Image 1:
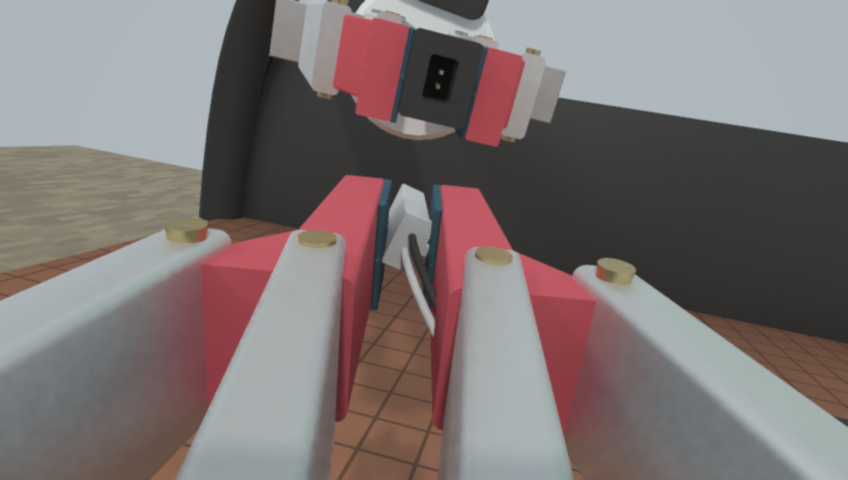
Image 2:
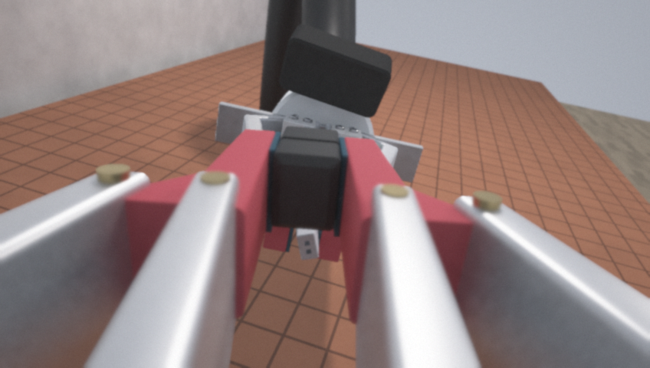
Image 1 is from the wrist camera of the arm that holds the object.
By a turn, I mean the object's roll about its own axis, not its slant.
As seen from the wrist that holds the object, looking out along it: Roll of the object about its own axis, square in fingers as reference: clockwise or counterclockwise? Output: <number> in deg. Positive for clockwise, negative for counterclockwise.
+21
